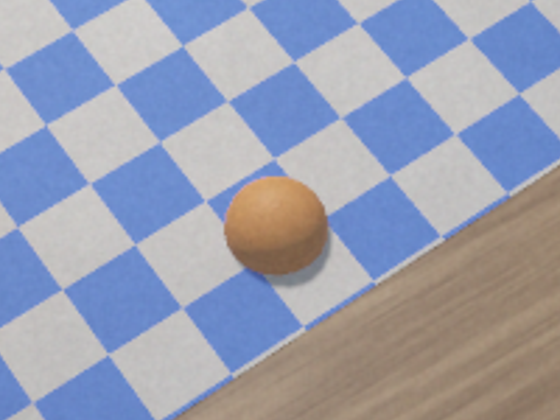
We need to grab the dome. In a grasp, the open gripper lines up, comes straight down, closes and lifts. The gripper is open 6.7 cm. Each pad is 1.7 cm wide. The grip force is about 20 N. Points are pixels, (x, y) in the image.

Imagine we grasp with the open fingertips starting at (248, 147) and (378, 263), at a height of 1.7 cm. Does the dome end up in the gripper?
No
